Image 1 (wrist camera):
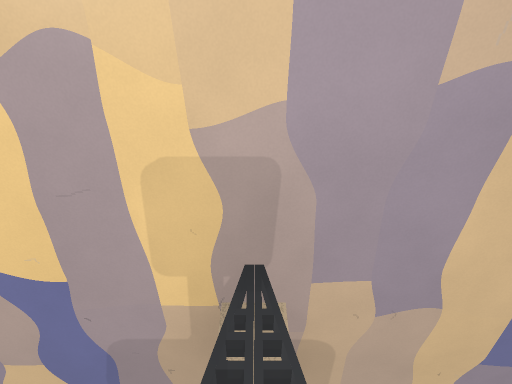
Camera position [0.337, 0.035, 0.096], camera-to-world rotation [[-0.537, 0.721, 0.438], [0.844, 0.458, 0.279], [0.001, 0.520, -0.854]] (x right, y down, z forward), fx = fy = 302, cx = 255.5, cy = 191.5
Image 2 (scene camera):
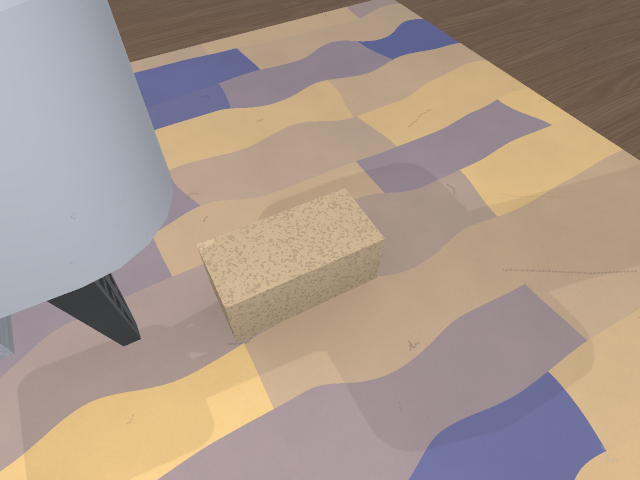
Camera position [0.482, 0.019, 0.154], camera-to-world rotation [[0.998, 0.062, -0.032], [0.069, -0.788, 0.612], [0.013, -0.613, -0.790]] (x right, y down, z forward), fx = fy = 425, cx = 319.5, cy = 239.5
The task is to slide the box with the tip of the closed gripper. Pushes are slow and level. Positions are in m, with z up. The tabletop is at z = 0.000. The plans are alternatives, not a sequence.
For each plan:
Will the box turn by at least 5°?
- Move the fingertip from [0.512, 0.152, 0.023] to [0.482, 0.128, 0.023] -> No.
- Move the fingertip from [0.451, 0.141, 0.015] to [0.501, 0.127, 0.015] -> Yes.
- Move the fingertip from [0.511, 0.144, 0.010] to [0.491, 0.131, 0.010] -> No.
